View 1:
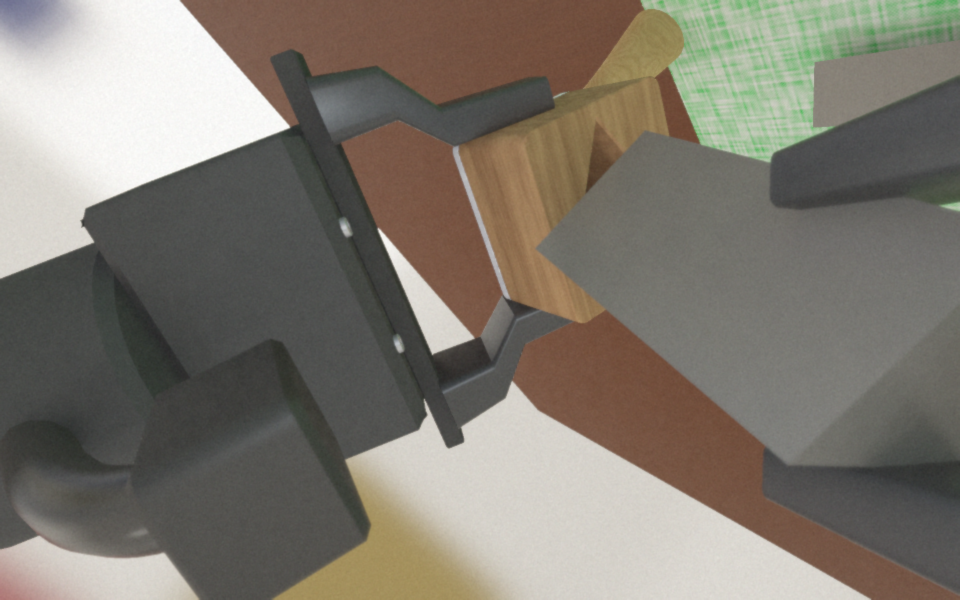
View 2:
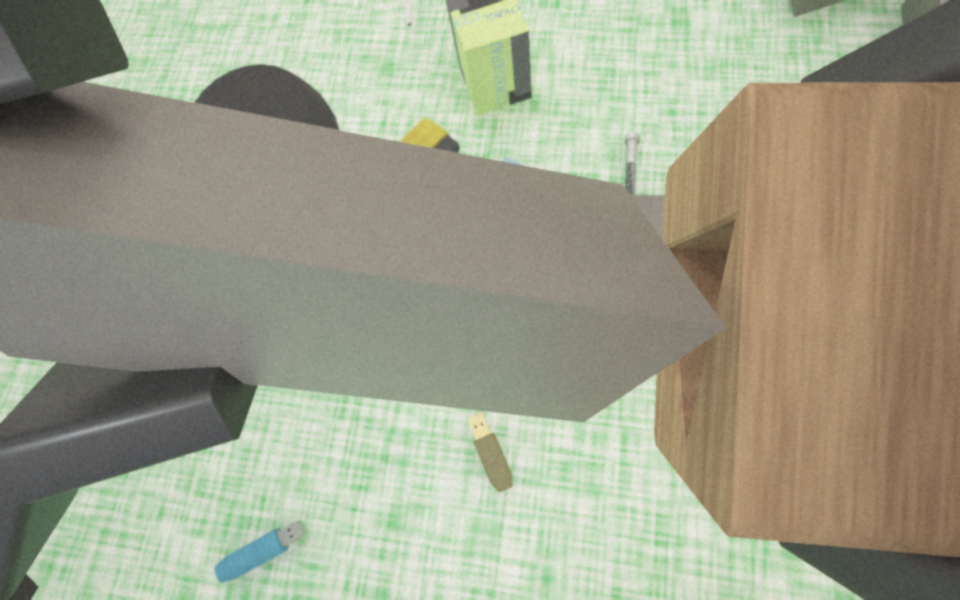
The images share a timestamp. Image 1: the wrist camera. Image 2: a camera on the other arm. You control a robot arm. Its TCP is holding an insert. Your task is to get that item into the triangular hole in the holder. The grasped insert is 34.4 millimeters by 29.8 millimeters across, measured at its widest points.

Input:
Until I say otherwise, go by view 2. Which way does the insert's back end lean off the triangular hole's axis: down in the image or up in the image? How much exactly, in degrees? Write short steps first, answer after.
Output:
Tip at (632, 310)
50 mm back along its center line: (213, 246)
If it were straight, that would be at (255, 293)
The difference has a component of 41.2 px up in the image
At about 8.11 px/mm, that's 41.2 / 8.11 = 5.1 mm
Its back end leans asin(5.1 / 50) = 6° that way, so its tip points down in the image
So: 6 degrees up

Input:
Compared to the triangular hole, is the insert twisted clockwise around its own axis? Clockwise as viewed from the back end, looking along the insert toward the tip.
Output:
Yes

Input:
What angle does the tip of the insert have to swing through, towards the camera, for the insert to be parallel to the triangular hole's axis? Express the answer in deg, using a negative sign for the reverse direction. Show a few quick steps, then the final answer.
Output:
If it were straight, the insert would be seen about 81° from end-on
It's seen about 65° from end-on
Its back end leans 81 - 65 = 16° closer to the camera, so its tip points farther from the camera
So: +16

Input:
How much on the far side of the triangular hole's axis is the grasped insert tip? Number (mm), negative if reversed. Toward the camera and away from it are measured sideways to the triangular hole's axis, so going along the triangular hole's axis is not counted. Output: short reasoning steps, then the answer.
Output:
View 2: tip at (632, 310), triangular hole at (689, 308)
View 1: tip at (614, 218), triangular hole at (617, 201)
Let g be the gap along the axis, d the offset away from view 2's camera, and s the offset downward in view 2
s ≈ 0.6 mm
In view 2 it looks 6.7 mm out along the axis: 0.97 g + 0.24 d = 6.7
In view 1 it looks -0.3 mm out along the axis: 0.69 g + 0.65 d - 0.32 s = -0.3
Solving: g = 9.4 mm, d = -10.2 mm
So: -10.2
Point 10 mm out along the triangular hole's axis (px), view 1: (648, 203)
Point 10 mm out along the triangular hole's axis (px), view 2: (617, 305)
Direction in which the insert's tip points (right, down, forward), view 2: [0.98, 0.14, 0.17]
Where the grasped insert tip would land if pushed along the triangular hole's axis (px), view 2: (709, 313)
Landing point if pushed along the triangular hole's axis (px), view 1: (587, 216)
